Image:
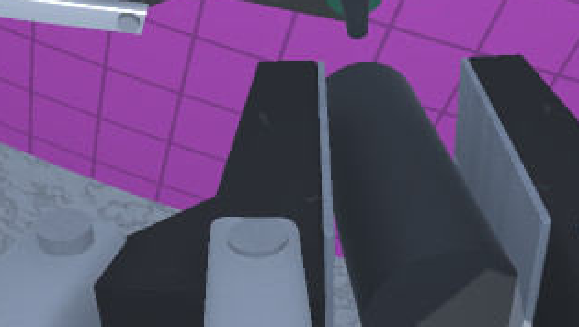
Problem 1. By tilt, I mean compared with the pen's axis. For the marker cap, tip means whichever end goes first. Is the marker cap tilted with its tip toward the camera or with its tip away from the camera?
It's tilted 23° with its tip away from the camera.

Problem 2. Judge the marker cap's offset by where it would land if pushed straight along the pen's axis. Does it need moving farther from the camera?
No.

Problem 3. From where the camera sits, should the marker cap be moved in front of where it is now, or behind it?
in front

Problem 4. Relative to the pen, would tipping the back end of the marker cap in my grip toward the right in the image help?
No

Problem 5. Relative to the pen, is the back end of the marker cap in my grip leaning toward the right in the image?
Yes
